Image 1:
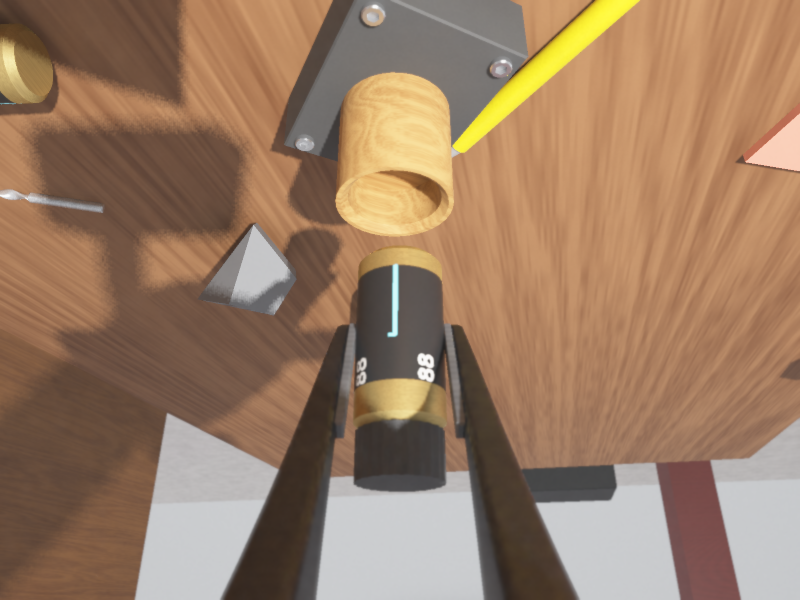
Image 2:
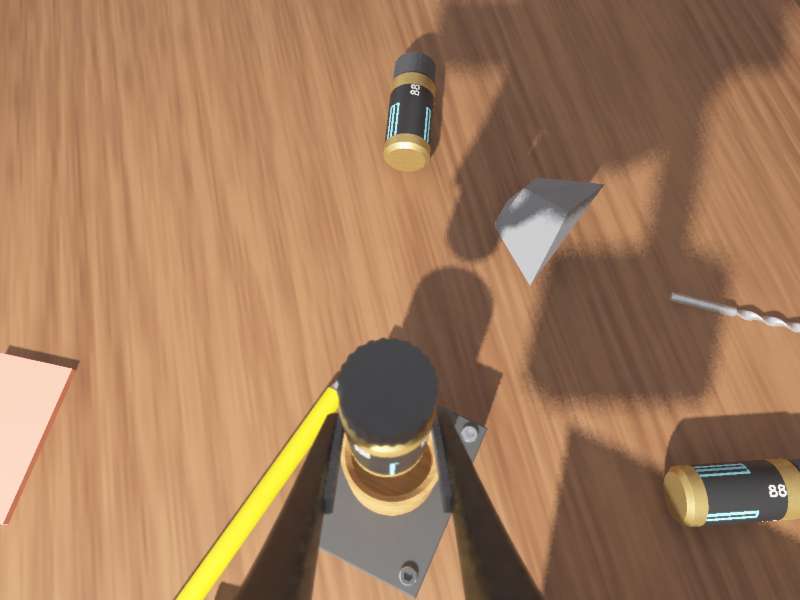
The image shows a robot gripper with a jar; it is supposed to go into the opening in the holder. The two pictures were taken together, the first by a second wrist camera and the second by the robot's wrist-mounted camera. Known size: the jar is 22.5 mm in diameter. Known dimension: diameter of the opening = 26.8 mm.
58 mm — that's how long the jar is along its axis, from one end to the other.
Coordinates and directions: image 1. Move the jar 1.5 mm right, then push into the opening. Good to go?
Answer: Not yet. That move goes the wrong way. Move the jar 1.5 mm left. Then push it straight in.
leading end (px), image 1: (400, 263)
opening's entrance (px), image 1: (394, 204)
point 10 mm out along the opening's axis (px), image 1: (394, 234)
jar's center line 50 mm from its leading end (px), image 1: (399, 447)
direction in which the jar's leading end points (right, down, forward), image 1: [0.00, -0.89, 0.45]
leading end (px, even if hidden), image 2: (387, 438)
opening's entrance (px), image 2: (392, 452)
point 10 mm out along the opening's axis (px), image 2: (392, 446)
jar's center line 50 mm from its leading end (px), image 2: (387, 395)
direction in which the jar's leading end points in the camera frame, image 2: [-0.02, 0.39, 0.92]
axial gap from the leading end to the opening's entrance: 18.9 mm
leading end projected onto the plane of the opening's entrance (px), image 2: (387, 450)
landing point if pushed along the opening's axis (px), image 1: (400, 205)

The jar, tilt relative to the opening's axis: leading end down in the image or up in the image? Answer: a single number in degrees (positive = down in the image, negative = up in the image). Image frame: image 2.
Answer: -0.3
